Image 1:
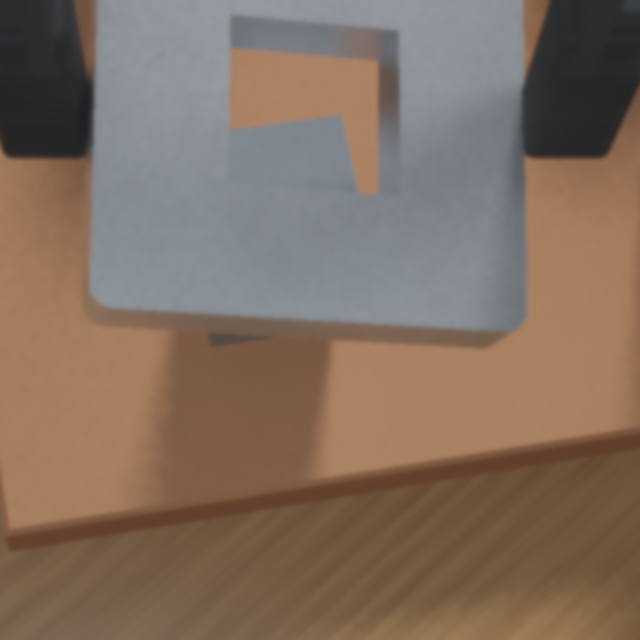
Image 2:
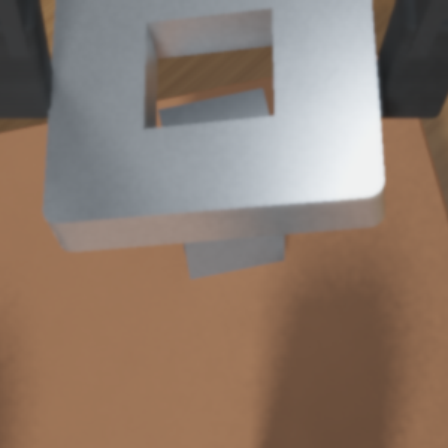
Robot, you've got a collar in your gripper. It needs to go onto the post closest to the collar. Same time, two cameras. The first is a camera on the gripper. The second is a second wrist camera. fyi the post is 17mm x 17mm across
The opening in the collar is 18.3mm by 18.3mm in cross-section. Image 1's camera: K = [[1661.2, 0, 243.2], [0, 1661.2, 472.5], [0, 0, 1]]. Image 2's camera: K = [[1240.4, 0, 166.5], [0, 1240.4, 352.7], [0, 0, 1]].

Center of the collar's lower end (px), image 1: (297, 133)
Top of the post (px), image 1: (285, 190)
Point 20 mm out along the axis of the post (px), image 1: (305, 116)
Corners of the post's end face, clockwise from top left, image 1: (201, 133), (341, 114), (369, 247), (226, 268)
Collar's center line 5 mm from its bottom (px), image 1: (307, 116)
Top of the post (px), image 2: (220, 144)
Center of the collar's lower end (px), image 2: (217, 102)
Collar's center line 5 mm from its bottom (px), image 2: (212, 82)
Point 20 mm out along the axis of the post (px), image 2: (215, 75)
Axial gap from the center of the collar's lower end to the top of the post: 14.0 mm
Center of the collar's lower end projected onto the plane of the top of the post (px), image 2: (221, 149)
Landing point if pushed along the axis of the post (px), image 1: (283, 183)

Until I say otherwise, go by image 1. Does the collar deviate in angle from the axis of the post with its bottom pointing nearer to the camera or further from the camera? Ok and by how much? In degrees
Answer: Further, 3 degrees

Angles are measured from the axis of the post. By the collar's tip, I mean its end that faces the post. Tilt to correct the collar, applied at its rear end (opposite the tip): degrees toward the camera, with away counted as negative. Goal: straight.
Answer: -3°

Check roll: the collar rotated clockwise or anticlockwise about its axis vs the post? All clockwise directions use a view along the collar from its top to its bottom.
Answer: Clockwise

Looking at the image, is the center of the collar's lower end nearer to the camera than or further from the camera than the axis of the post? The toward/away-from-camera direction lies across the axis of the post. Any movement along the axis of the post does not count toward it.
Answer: Further

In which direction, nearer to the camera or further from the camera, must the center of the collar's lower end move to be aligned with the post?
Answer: Nearer

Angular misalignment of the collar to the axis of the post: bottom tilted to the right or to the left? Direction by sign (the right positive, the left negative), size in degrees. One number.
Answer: -7

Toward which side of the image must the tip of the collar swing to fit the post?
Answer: Right

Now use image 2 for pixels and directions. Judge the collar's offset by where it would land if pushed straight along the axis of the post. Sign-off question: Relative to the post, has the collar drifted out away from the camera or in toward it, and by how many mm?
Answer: In toward the camera, 0.8 mm

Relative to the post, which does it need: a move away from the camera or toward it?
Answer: away
